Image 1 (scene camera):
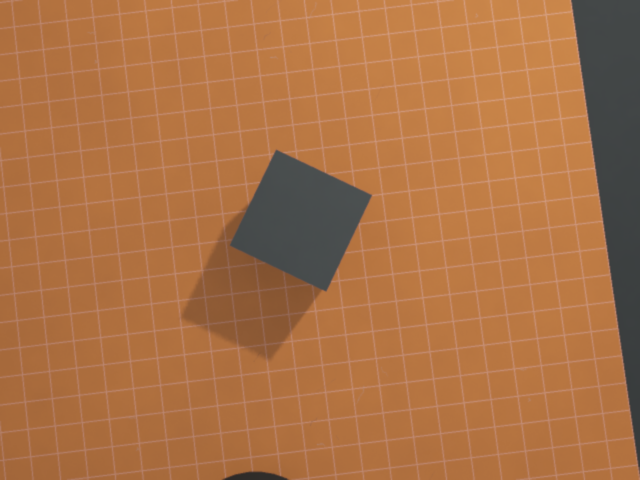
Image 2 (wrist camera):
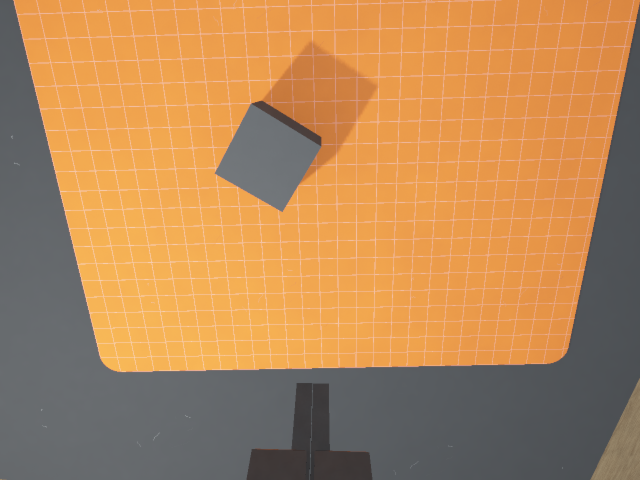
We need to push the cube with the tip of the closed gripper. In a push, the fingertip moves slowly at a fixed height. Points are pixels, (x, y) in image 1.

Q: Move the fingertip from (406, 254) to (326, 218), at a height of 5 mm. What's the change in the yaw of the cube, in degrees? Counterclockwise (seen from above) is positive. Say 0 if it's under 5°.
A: 32
